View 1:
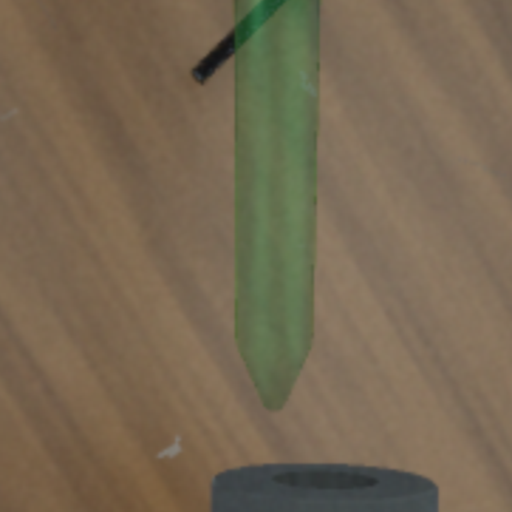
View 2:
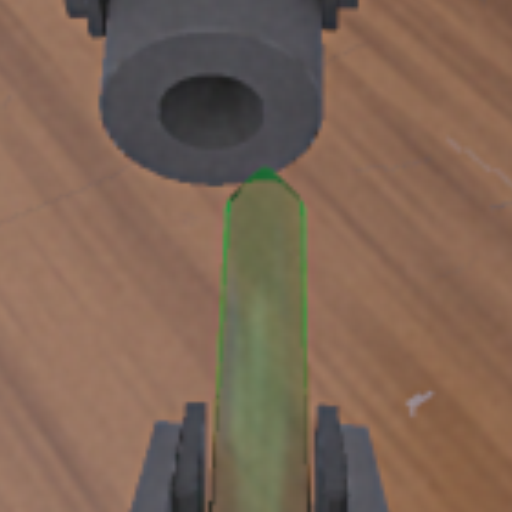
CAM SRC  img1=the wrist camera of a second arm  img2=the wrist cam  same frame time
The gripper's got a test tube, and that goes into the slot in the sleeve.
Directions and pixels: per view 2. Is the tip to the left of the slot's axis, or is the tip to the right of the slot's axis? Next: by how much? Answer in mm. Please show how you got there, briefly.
Tip at (265, 174), slot at (211, 113)
Gap along the axis ≈ 7.4 mm
Pushed straight in, it lands at (266, 124)
Its miss has a component of 54.8 px right
Scale that way ≈ 9.13 px/mm
Offset = 54.8 / 9.13 = 6.0 mm
Answer: Right, 6.0 mm

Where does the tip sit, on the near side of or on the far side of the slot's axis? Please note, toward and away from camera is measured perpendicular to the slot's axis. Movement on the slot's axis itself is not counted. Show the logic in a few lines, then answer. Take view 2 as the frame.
View 2: tip at (265, 174), slot at (211, 113)
View 1: tip at (273, 407), slot at (325, 479)
Let g be the gap along the axis, d the offset away from view 2's camera, and s the offset to the right in view 2
s ≈ 6.0 mm
In view 2 it looks 6.4 mm out along the axis: 0.71 g + 0.7 d - 0.02 s = 6.4
In view 1 it looks 7.7 mm out along the axis: 0.99 g + 0.16 d + 0.01 s = 7.7
Solving: g = 7.4 mm, d = 1.8 mm
Answer: Far side

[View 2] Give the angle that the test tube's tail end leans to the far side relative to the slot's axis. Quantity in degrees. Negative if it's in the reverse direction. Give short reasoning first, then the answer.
If it were straight, the test tube would be seen about 48° from end-on
It's seen about 33° from end-on
Its tail end leans 48 - 33 = 15° to the near side, so its tip points to the far side
Answer: -15
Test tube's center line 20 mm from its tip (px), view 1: (275, 224)
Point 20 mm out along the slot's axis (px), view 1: (331, 292)
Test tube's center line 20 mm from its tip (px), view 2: (263, 286)
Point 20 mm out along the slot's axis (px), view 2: (206, 254)
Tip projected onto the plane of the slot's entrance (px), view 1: (271, 474)

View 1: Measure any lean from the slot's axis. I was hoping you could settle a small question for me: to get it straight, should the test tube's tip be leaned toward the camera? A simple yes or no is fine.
Yes

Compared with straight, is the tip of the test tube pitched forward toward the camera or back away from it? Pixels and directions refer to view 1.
The tip is pitched back away from the camera.
